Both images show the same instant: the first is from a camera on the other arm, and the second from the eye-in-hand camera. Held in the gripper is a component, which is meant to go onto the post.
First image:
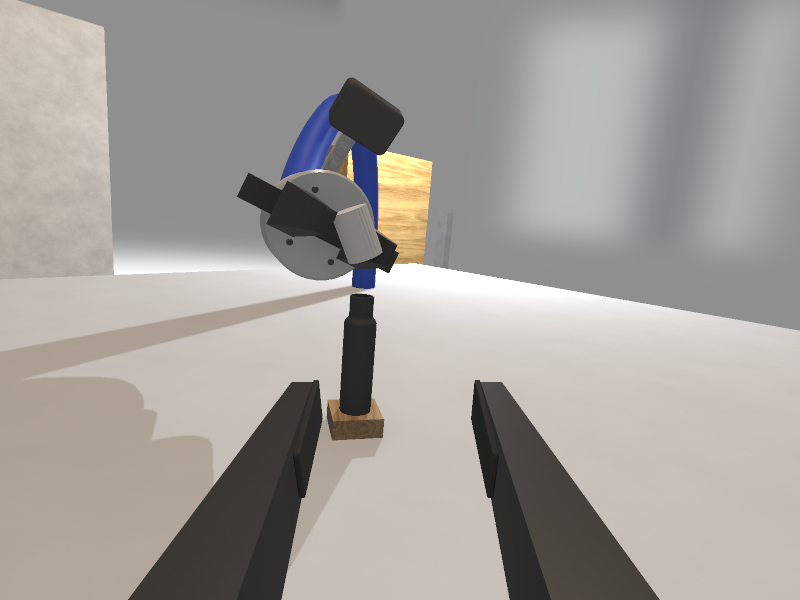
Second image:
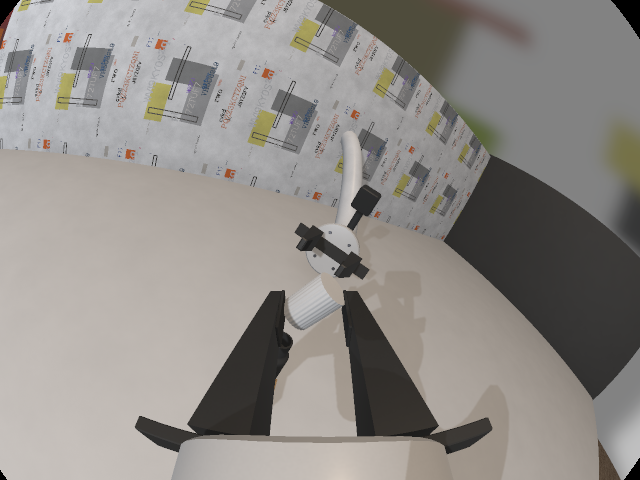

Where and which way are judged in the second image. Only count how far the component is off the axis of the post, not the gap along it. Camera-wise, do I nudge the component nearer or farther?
nearer
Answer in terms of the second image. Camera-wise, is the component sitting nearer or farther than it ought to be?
farther
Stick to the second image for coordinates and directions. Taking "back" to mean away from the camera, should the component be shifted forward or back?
forward
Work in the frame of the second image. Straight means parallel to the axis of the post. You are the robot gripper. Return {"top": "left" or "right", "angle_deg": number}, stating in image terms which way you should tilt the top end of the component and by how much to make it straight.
{"top": "left", "angle_deg": 23}
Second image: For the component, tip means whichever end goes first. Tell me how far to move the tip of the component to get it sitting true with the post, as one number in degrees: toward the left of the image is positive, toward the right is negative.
-23°
